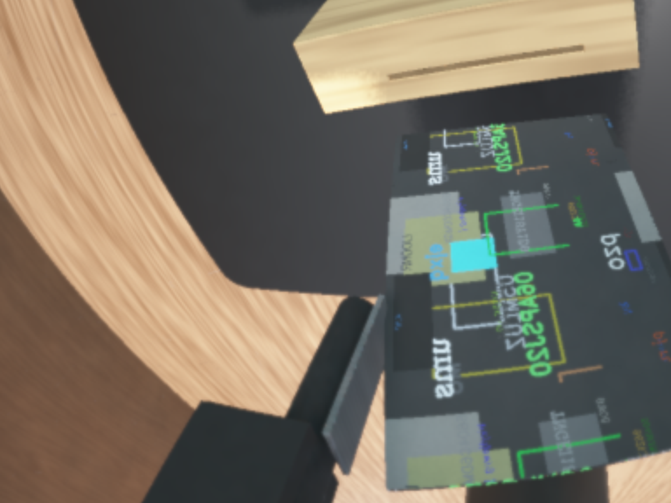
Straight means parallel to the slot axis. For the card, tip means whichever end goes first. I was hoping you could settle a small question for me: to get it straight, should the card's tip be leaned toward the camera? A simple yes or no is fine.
Yes
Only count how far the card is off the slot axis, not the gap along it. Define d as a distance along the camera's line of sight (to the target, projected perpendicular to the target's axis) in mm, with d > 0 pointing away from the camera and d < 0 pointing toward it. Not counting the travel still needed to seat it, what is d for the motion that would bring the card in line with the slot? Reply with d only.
-6.6
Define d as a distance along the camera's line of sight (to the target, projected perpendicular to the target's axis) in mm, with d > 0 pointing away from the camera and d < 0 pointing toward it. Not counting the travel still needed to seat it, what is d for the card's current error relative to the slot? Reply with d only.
6.6
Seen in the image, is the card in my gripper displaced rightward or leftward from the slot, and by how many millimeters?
Rightward, 7.7 mm
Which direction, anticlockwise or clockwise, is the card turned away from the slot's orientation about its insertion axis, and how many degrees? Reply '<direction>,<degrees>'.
clockwise,9
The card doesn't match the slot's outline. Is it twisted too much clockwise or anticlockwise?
clockwise
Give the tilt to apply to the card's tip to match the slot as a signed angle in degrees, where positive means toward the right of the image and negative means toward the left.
+10°
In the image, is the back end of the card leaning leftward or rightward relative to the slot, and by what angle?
Rightward, 10°
